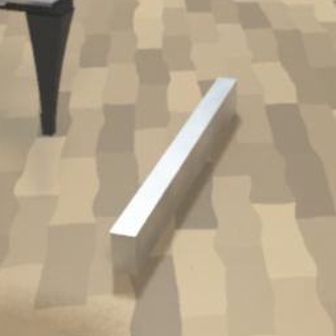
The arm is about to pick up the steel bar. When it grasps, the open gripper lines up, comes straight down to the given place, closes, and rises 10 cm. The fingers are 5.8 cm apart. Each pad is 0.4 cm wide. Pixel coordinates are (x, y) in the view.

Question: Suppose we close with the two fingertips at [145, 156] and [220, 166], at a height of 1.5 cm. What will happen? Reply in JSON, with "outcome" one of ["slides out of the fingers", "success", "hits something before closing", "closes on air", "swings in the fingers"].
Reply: {"outcome": "success"}
